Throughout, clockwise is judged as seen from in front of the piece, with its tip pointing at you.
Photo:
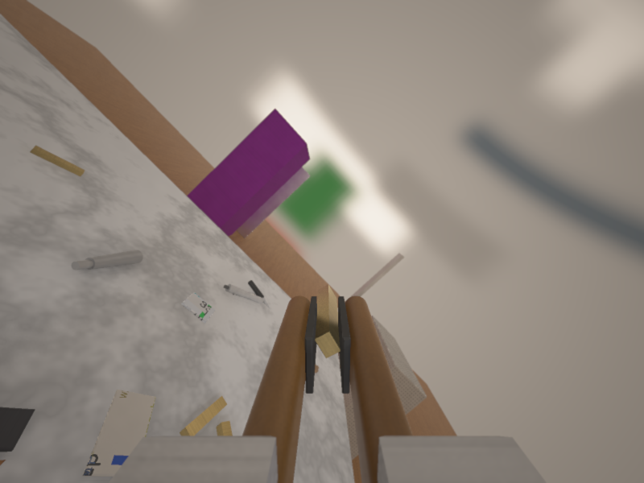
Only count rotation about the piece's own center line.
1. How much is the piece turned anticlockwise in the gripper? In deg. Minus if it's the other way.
-29
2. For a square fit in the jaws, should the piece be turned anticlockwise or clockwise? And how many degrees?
anticlockwise, 29 degrees
